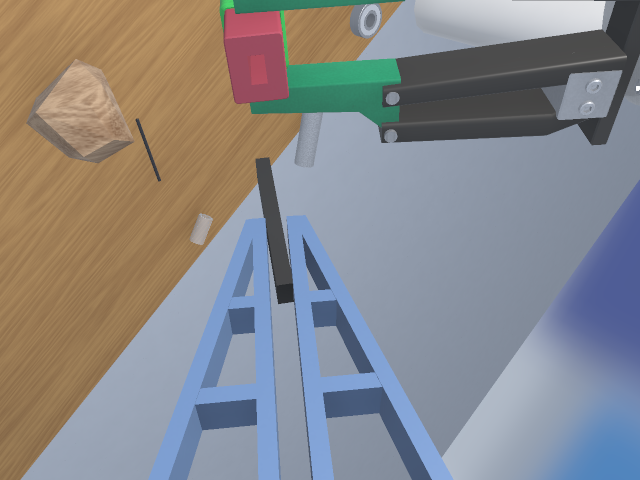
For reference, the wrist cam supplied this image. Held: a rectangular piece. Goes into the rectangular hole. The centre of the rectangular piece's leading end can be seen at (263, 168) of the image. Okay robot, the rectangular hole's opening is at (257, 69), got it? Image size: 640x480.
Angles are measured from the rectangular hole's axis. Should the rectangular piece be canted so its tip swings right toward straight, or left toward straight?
Right
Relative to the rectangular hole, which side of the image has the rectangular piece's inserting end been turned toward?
Left
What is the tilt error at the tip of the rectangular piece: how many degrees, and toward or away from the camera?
8° toward the camera
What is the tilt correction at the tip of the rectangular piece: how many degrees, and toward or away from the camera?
8° away from the camera
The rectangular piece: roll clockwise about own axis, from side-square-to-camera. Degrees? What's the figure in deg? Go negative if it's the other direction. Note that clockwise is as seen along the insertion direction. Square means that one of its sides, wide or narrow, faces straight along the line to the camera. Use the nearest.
4
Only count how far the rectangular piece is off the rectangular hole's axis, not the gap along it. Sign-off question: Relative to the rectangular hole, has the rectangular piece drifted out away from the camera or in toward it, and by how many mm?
Out away from the camera, 14.9 mm
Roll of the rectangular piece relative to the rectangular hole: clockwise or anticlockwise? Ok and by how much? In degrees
Clockwise, 3°
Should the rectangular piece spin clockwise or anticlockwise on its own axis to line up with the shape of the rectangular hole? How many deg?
Anticlockwise, 3°
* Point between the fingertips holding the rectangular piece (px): (276, 229)
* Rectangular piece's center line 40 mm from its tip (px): (283, 285)
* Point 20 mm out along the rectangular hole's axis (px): (259, 103)
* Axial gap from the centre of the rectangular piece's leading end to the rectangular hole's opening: 0.0297 m
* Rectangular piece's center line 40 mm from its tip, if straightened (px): (269, 271)
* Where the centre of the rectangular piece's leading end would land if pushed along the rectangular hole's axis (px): (259, 113)
